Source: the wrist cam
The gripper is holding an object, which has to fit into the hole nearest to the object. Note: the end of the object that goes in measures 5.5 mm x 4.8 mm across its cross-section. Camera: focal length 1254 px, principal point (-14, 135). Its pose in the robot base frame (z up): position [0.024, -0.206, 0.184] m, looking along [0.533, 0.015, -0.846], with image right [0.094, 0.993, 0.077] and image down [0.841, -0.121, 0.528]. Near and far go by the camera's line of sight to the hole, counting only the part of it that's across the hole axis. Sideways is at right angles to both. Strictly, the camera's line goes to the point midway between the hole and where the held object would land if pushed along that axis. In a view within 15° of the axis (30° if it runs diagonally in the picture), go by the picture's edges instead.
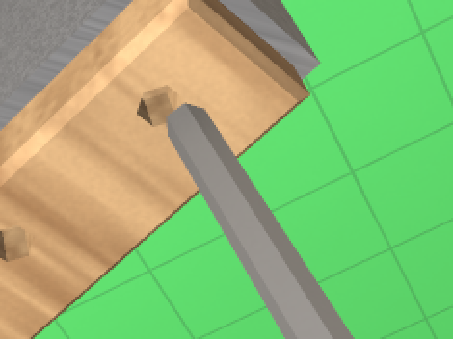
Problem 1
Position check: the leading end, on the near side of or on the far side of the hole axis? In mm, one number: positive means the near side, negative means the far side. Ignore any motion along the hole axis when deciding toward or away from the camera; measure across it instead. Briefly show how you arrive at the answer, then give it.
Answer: Leading end at (185, 120), hole at (160, 106)
Gap along the axis ≈ 0.4 mm
Pushed straight in, it lands at (184, 119)
Its miss has a component of 21.0 px to the far side
Scale that way ≈ 6.88 px/mm
Offset = 21.0 / 6.88 = 3.1 mm
Answer: -3.1
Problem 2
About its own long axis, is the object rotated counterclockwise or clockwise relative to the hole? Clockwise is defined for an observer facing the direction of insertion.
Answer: counterclockwise
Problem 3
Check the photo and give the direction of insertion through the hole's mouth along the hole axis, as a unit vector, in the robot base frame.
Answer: [0.00, 0.00, -1.00]
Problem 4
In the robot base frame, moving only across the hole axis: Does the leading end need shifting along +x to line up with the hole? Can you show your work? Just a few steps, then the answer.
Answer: Move right ≈ -2.1 mm, along [-0.29, 0.96, 0.00]
Move to the far side ≈ -3.1 mm, along [0.96, 0.29, 0.00]
x: -2.1 × -0.29 + -3.1 × 0.96 = -2.4 mm
Answer: no
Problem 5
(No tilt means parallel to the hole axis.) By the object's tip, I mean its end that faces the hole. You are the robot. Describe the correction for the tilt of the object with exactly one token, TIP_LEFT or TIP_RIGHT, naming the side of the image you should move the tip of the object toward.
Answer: TIP_RIGHT
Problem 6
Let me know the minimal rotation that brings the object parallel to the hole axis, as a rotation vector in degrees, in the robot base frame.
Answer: [5, 1, 0]
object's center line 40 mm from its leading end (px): (312, 328)
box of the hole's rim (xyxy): [137, 85, 183, 126]
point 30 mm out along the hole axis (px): (218, 257)
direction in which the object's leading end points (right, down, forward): [-0.16, -0.50, 0.85]
